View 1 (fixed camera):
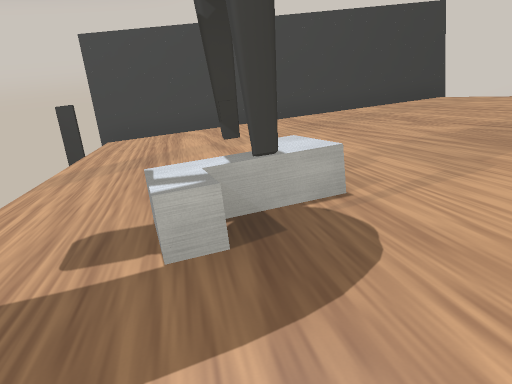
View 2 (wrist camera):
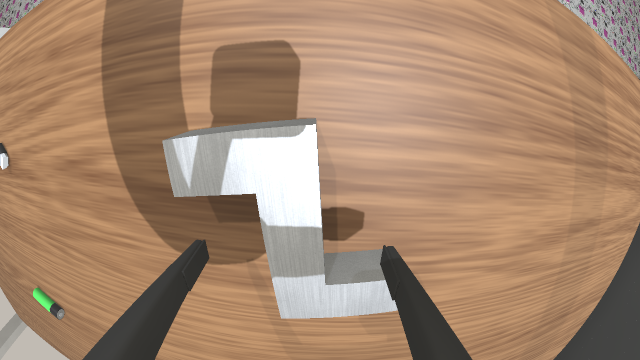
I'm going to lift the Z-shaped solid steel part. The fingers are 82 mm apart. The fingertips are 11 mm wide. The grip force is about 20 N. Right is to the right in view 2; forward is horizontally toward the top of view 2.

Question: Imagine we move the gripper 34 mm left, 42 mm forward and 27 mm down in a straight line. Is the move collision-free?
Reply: No.
